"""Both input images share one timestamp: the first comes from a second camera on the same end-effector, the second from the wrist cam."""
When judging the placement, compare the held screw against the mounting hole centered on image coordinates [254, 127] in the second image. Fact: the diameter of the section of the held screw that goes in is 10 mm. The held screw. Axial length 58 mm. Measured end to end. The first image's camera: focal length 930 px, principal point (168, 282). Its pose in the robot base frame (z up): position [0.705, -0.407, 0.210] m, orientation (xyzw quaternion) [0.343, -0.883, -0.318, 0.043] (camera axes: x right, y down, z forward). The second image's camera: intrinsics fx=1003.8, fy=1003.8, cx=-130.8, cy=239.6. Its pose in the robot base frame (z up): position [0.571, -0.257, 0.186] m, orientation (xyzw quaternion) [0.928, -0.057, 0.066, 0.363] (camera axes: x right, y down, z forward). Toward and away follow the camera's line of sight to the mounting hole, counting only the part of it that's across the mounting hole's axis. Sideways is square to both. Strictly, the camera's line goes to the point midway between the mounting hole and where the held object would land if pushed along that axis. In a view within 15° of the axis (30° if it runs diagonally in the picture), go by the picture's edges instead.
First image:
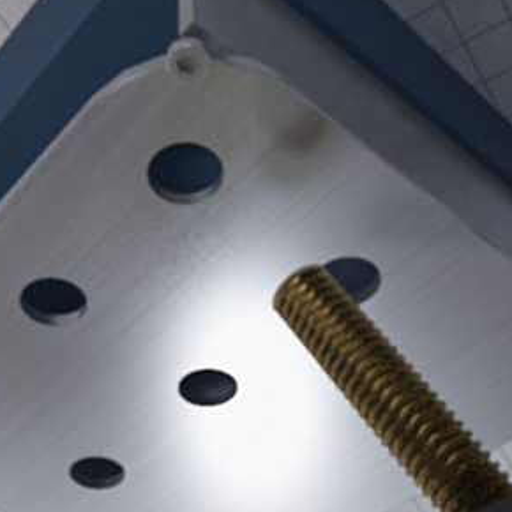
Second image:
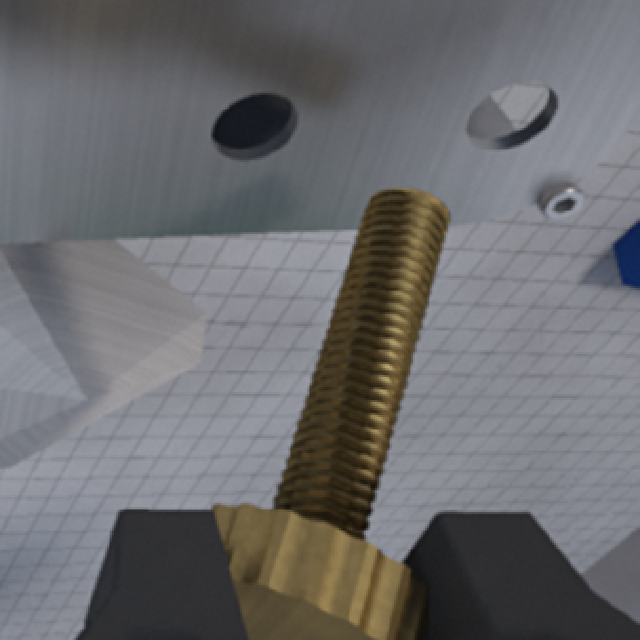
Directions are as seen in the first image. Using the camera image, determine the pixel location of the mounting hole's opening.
(345, 282)
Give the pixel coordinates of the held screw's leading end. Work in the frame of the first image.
(297, 287)
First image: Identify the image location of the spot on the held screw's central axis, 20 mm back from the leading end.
(384, 388)
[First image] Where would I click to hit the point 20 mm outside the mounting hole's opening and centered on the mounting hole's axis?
(363, 373)
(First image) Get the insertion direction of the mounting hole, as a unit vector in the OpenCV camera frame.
[0.01, -0.68, 0.73]
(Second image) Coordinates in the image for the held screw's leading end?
(408, 210)
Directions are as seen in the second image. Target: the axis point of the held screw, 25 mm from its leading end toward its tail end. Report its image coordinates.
(361, 369)
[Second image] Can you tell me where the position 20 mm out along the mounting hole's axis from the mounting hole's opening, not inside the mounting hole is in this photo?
(298, 224)
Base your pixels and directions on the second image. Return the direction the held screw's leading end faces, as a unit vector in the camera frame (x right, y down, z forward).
[0.46, -0.77, 0.45]
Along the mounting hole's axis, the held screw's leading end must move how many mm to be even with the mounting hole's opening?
14.7 mm
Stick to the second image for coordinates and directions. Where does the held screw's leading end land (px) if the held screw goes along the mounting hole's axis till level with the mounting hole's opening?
(367, 141)
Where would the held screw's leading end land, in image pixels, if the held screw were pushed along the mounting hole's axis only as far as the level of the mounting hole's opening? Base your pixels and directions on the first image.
(288, 222)
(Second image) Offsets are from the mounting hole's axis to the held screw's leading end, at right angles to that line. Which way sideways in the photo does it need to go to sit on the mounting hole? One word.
left
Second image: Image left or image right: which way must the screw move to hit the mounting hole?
Image left
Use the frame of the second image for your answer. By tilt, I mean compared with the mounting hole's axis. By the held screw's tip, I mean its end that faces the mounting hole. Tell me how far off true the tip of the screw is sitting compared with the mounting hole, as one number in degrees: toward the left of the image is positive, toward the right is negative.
-31°
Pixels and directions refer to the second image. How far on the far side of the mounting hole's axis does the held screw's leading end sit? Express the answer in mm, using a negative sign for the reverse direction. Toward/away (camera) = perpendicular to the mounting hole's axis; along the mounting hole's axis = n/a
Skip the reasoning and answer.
+11.3
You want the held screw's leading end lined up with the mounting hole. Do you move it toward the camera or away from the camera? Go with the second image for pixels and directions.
toward
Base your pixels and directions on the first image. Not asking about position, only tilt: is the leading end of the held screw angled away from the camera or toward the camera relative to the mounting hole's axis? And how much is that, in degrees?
15 degrees toward
